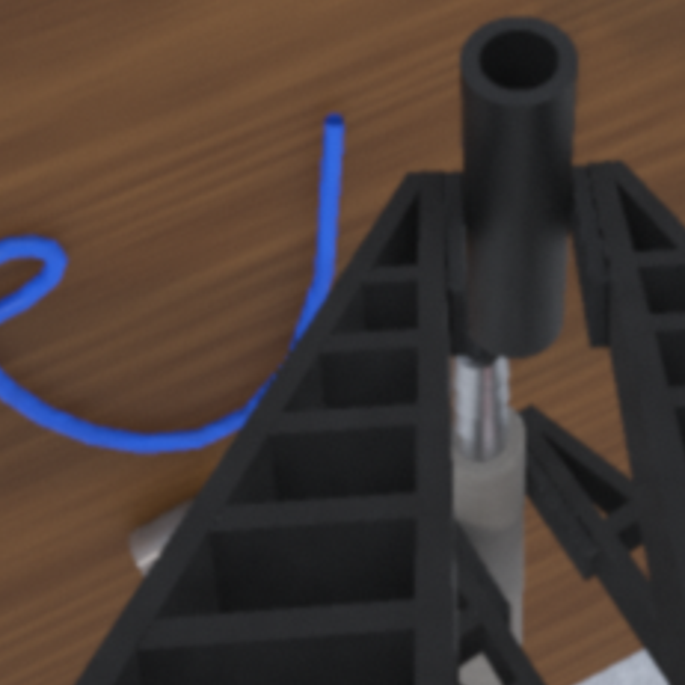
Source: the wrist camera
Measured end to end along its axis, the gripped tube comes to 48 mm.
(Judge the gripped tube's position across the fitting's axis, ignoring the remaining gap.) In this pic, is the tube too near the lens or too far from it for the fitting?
Too far

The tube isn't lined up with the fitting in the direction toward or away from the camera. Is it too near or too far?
Too far

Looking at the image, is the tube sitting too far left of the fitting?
No

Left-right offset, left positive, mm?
-4.6 mm
